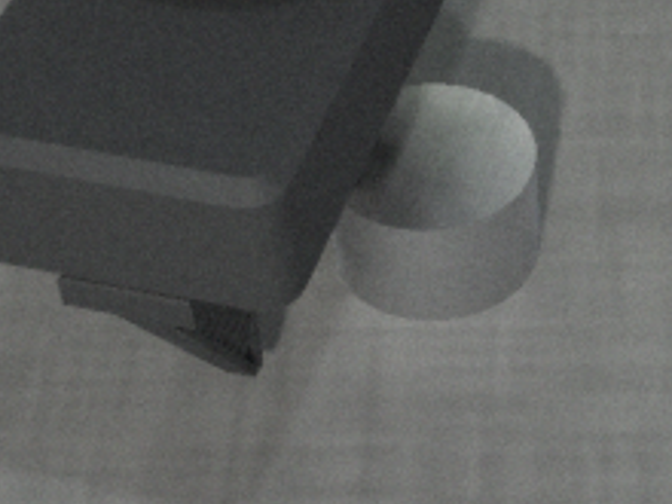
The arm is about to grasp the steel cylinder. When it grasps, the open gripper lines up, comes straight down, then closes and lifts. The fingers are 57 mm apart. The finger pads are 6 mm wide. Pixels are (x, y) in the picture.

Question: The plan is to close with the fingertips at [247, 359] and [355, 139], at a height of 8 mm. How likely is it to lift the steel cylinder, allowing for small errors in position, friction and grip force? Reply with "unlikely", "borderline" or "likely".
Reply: unlikely
